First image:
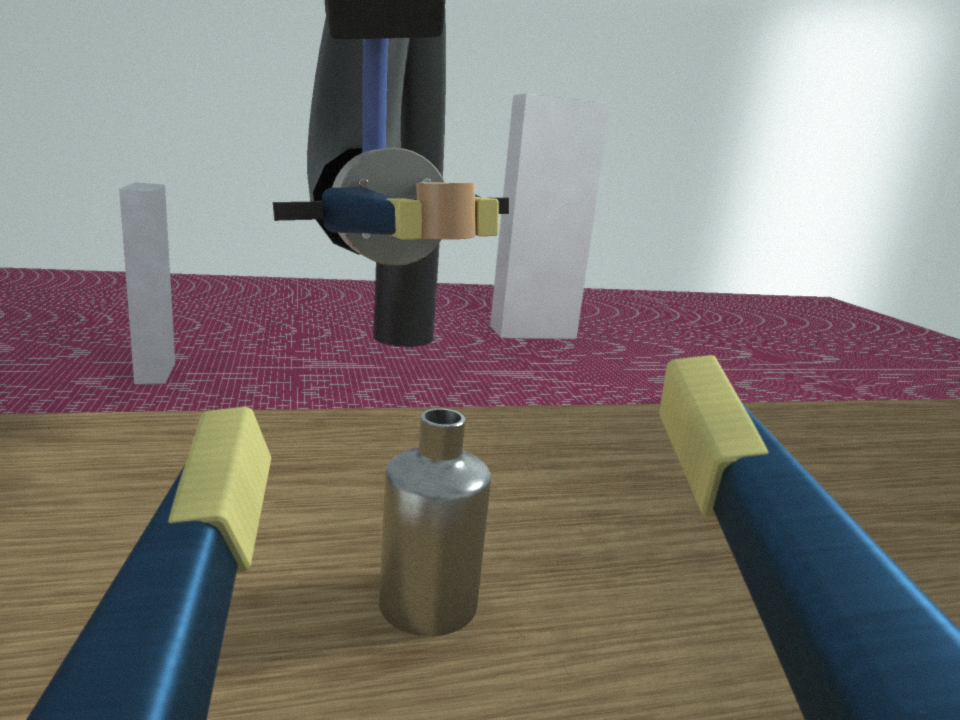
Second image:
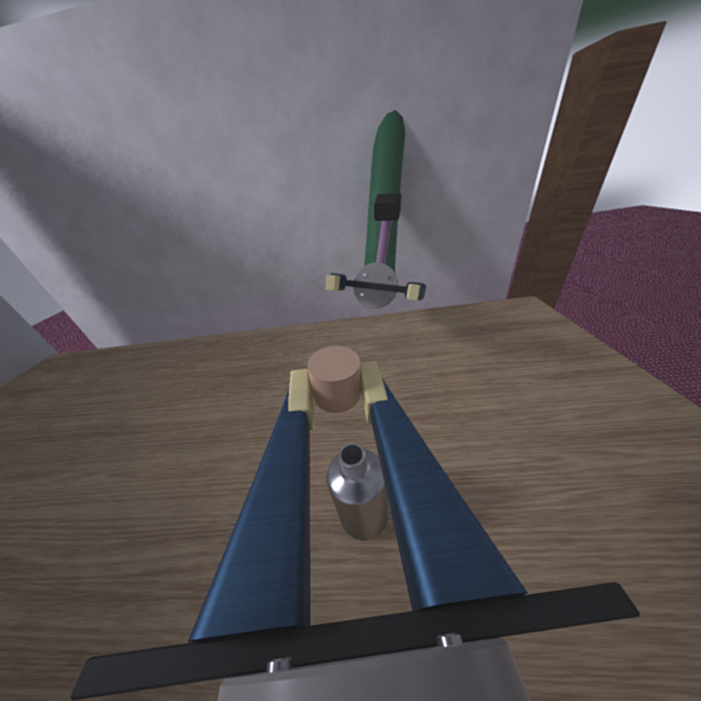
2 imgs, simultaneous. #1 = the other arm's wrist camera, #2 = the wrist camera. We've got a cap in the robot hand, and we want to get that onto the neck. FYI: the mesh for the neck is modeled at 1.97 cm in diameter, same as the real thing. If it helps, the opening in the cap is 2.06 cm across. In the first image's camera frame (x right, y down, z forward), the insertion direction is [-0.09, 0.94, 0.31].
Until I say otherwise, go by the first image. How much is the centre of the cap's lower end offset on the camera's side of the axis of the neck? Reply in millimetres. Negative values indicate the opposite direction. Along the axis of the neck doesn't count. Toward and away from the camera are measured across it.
-13
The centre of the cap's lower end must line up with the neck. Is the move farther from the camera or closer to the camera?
Closer
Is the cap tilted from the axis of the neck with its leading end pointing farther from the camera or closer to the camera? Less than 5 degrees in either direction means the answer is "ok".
ok
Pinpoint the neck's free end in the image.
(443, 416)
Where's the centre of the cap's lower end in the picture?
(446, 236)
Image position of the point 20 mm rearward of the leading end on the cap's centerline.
(445, 187)
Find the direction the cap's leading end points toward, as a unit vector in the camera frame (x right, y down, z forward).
[0.01, 0.96, 0.27]
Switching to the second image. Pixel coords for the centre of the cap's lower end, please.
(337, 394)
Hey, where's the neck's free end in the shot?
(351, 454)
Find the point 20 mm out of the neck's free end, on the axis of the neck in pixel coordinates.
(348, 438)
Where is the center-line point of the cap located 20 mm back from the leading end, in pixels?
(334, 365)
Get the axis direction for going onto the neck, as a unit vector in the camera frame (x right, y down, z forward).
[0.14, 0.79, 0.59]
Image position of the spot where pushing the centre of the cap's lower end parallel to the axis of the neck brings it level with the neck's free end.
(354, 472)
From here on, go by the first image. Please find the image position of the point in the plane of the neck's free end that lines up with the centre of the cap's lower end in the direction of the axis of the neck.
(434, 404)
